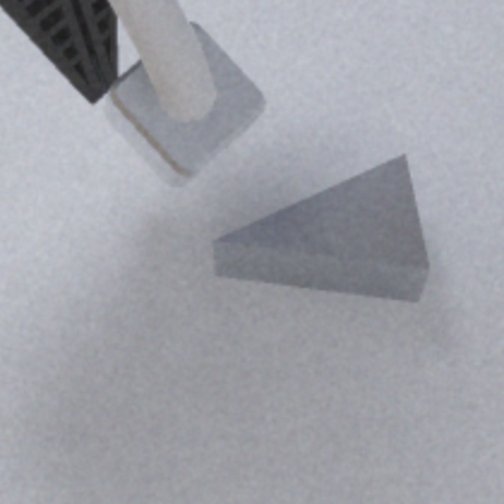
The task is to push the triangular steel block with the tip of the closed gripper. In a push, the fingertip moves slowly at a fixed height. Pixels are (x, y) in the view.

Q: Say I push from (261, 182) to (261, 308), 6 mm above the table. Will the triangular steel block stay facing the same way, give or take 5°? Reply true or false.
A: false
